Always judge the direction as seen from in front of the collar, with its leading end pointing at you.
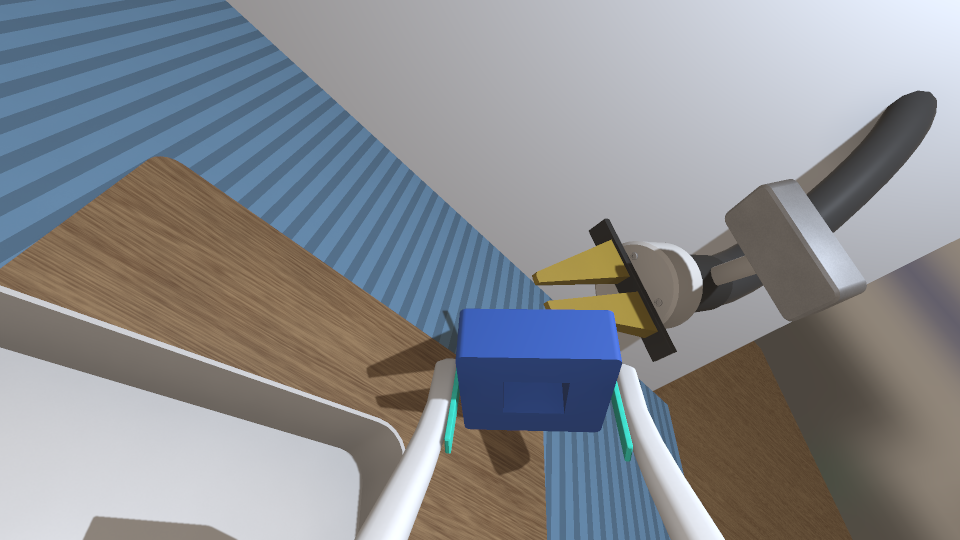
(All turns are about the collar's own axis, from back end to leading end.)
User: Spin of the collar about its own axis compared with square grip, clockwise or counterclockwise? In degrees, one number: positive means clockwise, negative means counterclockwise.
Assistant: 0
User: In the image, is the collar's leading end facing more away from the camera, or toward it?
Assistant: Away
